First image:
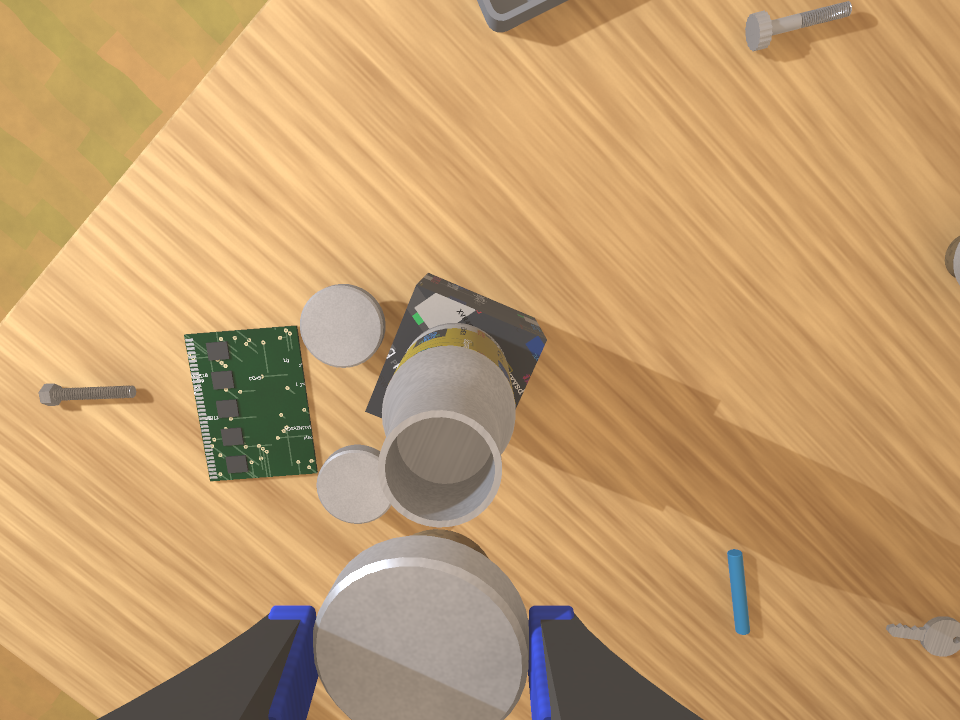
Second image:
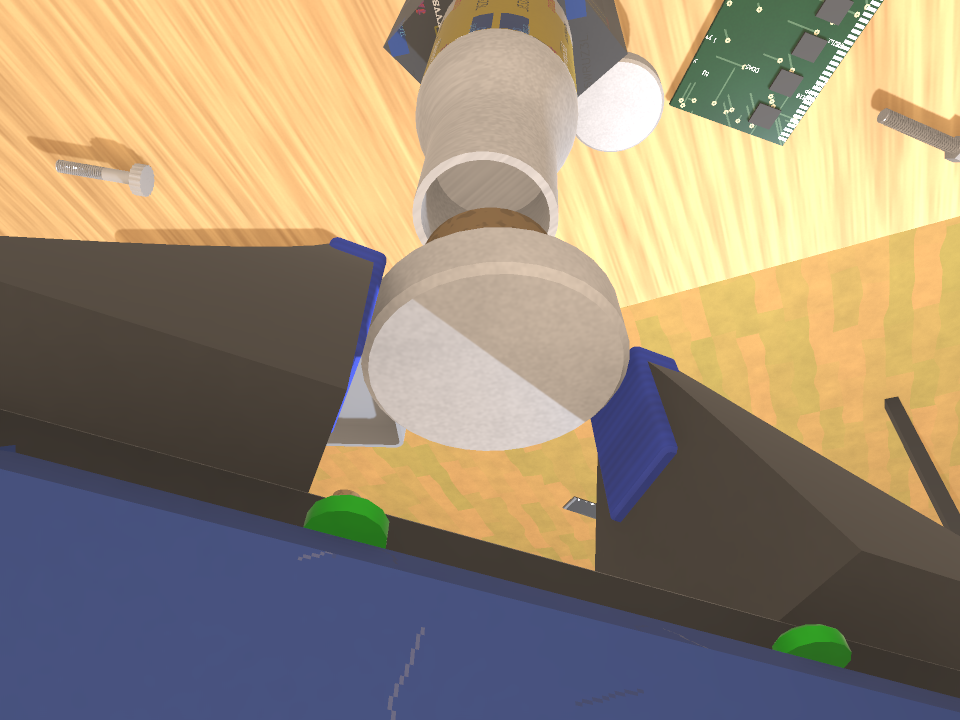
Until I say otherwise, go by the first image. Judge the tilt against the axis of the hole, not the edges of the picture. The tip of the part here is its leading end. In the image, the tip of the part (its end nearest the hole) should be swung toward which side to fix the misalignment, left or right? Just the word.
left
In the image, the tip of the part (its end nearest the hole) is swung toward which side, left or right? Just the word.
right
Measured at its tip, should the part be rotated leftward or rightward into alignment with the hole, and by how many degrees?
Leftward, 6°
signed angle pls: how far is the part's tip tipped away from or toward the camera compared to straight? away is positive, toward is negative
-2°
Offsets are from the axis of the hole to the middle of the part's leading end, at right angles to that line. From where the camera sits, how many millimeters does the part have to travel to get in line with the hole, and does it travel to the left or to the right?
3.3 mm, to the left
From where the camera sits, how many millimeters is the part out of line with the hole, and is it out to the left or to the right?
3.3 mm, to the right
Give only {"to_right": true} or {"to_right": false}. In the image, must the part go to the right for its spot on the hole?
{"to_right": false}
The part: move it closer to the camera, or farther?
Closer
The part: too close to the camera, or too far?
Too far
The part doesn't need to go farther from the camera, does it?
No, it doesn't.
